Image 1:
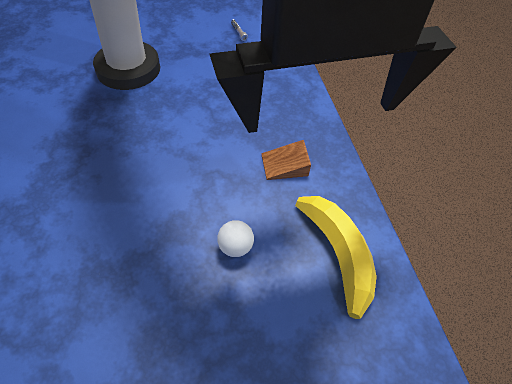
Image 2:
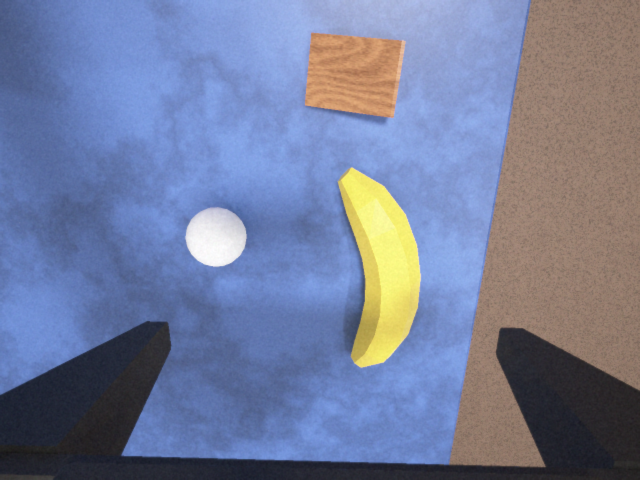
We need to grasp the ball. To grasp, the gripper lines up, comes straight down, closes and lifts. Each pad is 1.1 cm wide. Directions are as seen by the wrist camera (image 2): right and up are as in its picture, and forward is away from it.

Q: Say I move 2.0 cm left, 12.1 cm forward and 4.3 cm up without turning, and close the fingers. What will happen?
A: A finger hits the ball on the way in.

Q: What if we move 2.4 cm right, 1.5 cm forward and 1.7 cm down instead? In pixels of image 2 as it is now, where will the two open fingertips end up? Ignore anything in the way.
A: (250, 373) and (548, 379)

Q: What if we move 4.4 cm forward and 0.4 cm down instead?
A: (203, 322) and (456, 327)
